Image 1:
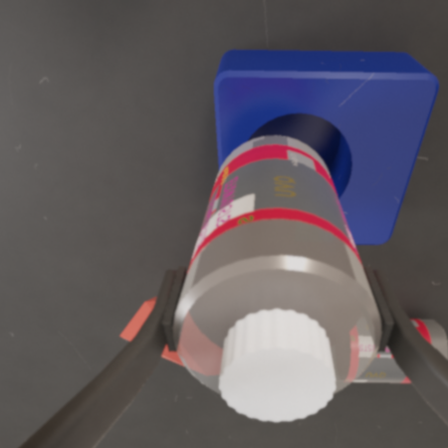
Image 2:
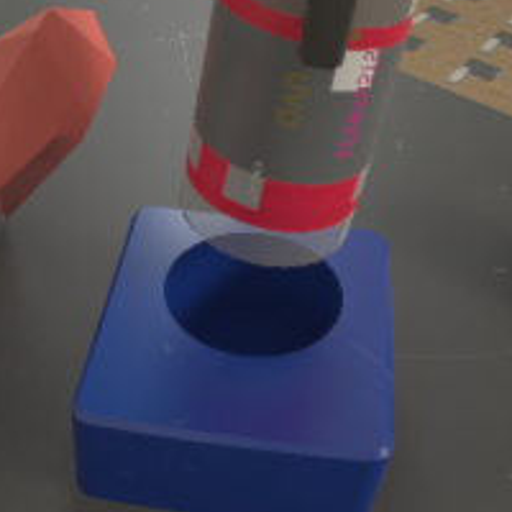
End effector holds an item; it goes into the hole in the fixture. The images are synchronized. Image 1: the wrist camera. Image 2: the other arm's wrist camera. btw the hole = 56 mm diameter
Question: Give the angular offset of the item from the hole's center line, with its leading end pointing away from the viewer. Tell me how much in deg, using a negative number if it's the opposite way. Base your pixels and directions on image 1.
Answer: +6.6
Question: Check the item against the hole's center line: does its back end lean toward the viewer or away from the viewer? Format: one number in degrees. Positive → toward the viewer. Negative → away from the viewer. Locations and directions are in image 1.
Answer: +6.6
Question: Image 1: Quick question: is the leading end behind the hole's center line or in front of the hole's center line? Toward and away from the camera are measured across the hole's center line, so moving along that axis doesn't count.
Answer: in front
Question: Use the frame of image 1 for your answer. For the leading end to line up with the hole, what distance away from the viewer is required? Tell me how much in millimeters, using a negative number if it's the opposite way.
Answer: +1.7
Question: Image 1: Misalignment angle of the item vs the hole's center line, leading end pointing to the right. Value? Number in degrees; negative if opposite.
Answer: +0.3
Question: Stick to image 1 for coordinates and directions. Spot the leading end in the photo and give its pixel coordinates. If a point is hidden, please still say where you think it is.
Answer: (273, 195)
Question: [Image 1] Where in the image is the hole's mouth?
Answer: (294, 173)
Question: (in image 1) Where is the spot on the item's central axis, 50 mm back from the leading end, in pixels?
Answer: (274, 253)
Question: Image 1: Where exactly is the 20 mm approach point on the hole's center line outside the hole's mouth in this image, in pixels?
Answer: (297, 193)
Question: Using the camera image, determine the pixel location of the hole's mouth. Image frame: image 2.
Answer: (253, 290)
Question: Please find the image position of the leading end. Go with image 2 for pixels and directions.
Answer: (263, 213)
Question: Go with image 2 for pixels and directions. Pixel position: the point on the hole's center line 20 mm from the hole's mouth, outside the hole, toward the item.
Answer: (259, 241)
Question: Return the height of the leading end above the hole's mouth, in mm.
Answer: 21.6 mm
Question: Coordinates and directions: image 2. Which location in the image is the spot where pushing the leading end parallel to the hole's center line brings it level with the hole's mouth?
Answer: (256, 266)
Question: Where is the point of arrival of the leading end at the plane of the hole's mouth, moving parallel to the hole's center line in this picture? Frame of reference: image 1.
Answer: (271, 173)
